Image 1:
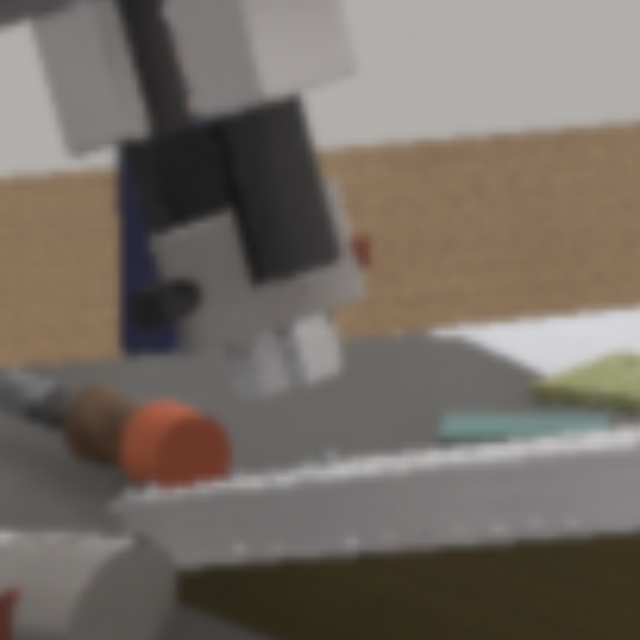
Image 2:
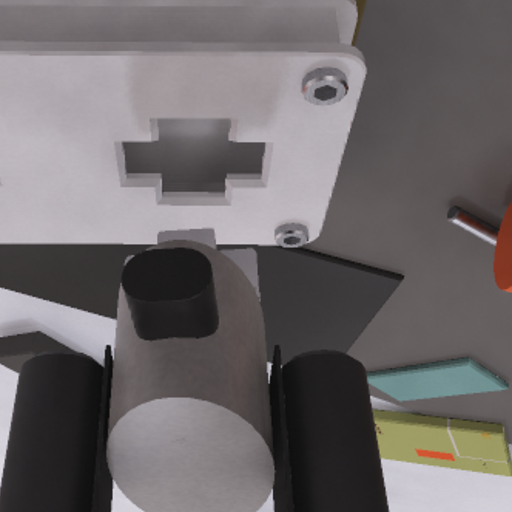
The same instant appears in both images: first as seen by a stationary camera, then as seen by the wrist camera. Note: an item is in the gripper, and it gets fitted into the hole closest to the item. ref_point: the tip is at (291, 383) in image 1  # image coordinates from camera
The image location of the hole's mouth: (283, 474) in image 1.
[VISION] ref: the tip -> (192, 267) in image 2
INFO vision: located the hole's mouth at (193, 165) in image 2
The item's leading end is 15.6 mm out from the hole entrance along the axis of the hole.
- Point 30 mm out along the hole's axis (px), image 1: (260, 304)
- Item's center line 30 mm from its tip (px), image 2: (192, 463)
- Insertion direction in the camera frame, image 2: [0.01, -0.84, 0.55]
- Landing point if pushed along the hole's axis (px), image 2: (193, 181)
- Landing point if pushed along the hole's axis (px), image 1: (303, 471)

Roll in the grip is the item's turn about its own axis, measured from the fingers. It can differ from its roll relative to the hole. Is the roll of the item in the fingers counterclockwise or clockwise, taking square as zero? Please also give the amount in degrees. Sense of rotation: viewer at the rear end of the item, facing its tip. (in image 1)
Counterclockwise, 6 degrees

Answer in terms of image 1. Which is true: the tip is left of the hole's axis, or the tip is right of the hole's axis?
Right

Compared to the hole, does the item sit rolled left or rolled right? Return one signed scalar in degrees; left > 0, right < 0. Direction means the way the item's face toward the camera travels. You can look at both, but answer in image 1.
-6

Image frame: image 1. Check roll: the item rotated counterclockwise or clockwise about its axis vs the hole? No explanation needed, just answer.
Counterclockwise

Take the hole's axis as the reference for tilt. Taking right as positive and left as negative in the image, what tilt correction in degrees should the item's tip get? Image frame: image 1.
-8°

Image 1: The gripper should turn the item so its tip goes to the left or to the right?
So the tip goes to the left.

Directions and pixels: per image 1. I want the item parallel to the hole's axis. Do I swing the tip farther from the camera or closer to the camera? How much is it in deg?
Closer, 5 degrees

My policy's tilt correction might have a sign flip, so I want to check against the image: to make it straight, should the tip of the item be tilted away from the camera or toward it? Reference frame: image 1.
The tip should be tilted toward the camera.

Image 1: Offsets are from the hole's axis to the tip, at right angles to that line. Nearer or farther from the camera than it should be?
farther
